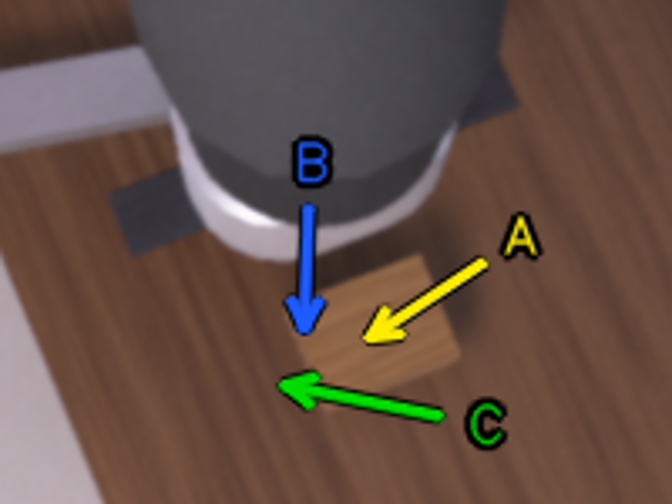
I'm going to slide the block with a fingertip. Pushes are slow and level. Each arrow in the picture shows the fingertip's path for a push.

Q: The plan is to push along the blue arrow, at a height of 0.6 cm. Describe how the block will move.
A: It slides, and turns counterclockwise by about 35° (seen from above).
